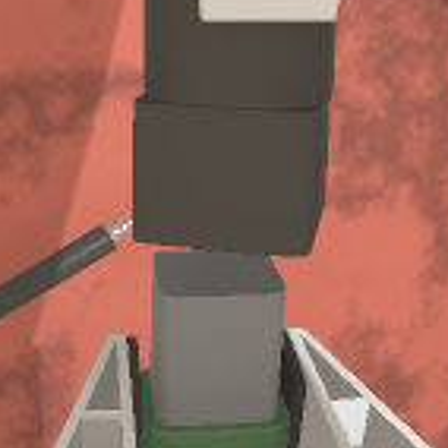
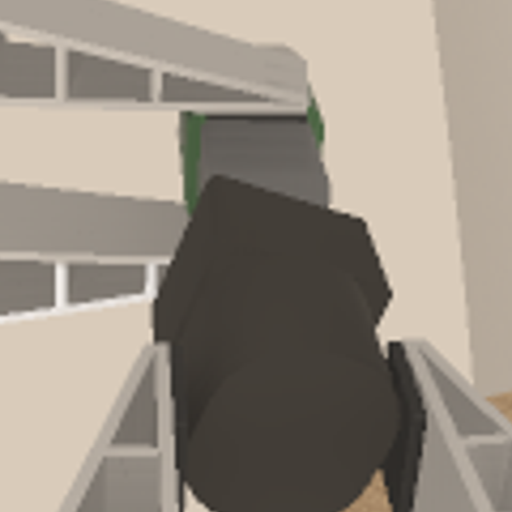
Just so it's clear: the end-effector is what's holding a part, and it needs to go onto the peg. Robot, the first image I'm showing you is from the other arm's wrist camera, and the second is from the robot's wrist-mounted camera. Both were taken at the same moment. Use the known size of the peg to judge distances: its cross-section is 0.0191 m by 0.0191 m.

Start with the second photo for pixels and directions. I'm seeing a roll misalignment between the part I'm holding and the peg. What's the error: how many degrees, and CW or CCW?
19° CW
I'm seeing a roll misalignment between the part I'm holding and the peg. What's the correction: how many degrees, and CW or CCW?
19° CCW
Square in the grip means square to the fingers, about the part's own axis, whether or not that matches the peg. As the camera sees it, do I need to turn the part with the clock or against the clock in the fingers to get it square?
against
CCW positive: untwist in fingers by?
+19°
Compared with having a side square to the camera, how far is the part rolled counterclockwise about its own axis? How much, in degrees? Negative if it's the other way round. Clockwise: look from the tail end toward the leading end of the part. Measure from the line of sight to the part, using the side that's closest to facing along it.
-31
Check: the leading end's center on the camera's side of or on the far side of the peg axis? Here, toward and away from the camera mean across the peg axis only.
far side
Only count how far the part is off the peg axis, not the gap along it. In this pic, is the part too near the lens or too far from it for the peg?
Too far
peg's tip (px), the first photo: [216, 271]
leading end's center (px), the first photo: [234, 222]
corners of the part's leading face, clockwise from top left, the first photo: [172, 190], [326, 201], [309, 259], [128, 242]
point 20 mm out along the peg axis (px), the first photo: [221, 149]
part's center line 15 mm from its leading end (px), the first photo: [237, 127]
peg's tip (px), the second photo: [267, 227]
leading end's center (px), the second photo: [258, 267]
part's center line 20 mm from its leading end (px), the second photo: [272, 338]
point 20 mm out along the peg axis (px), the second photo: [281, 292]
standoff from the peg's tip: 9.0 mm
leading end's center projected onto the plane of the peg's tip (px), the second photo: [253, 239]
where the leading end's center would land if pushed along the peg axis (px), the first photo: [231, 276]
